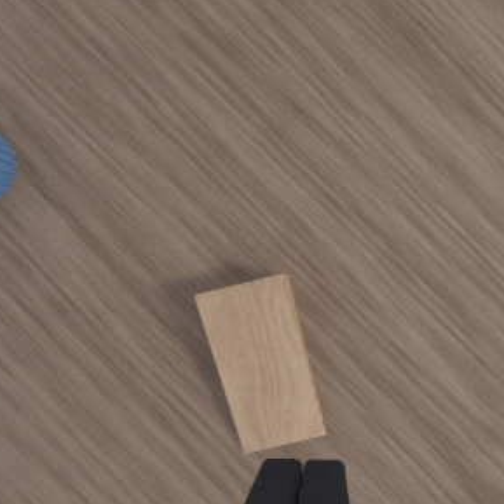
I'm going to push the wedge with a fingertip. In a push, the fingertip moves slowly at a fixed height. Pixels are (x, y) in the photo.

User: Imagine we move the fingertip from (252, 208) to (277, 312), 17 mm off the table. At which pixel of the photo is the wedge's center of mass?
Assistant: (259, 345)

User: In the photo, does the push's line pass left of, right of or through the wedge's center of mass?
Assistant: Right of it

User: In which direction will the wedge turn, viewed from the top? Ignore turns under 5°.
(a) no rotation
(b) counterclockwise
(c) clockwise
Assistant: c
